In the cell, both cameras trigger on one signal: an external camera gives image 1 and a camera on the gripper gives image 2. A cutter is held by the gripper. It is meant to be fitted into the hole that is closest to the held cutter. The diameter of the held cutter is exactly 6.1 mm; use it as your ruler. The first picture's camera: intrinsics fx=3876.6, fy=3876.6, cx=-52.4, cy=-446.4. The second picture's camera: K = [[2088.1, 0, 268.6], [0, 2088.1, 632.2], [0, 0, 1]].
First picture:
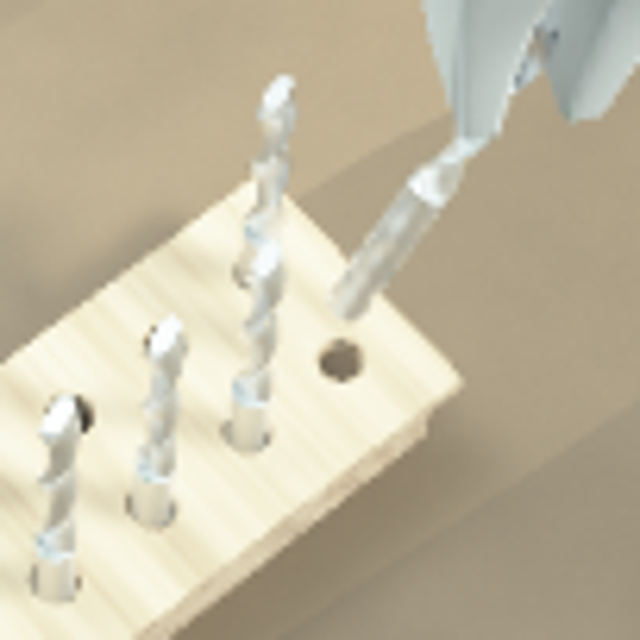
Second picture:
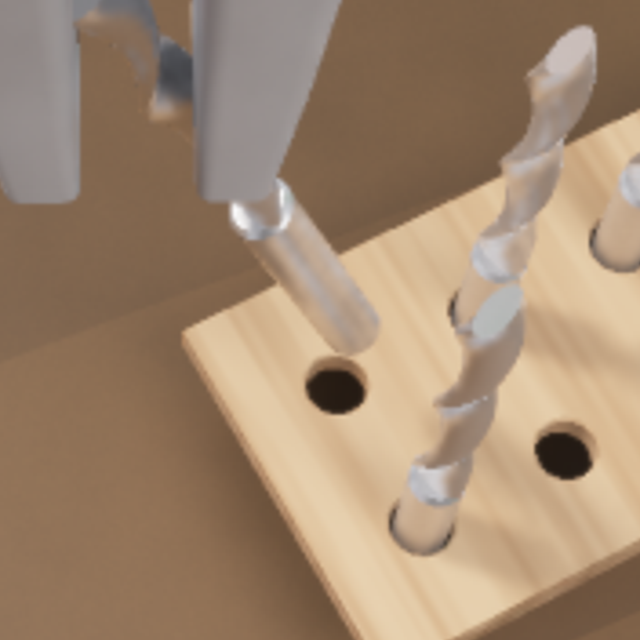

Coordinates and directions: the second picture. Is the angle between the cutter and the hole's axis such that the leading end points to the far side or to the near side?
Far side
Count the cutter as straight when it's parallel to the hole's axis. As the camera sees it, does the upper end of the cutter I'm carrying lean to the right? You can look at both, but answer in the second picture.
No
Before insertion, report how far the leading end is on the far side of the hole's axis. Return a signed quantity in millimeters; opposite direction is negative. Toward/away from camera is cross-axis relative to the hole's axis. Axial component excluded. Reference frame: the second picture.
-0.5
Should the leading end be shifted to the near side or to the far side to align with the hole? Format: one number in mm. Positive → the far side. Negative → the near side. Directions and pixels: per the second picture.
0.5
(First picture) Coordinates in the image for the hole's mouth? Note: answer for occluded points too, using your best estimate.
(340, 359)
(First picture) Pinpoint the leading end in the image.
(344, 307)
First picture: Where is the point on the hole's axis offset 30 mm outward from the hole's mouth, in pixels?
(355, 263)
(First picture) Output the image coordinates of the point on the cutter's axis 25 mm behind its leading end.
(413, 210)
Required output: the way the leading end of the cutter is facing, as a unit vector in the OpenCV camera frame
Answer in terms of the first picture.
[-0.33, 0.68, 0.66]
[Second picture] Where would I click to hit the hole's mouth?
(337, 384)
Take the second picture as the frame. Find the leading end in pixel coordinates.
(353, 329)
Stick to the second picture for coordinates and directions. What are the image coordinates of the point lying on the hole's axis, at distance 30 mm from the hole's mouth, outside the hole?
(362, 259)
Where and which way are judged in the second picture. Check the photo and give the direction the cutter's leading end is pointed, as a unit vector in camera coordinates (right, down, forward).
[0.30, 0.22, 0.93]
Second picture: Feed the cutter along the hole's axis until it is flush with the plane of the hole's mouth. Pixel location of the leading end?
(341, 389)
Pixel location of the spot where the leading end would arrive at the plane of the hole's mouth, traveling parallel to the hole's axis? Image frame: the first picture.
(337, 356)
